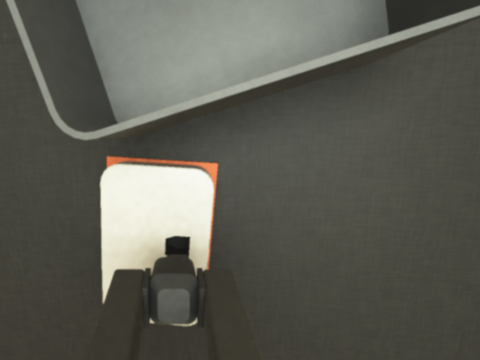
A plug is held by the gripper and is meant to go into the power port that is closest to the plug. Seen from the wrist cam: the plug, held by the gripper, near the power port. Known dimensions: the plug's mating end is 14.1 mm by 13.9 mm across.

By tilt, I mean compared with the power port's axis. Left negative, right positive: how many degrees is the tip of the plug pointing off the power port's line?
-3°
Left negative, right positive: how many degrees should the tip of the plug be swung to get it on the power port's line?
3°
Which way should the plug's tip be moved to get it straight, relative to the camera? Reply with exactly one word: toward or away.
toward
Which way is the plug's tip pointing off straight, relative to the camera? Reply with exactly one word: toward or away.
away
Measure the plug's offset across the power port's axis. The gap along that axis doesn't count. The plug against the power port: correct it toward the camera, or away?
toward the camera
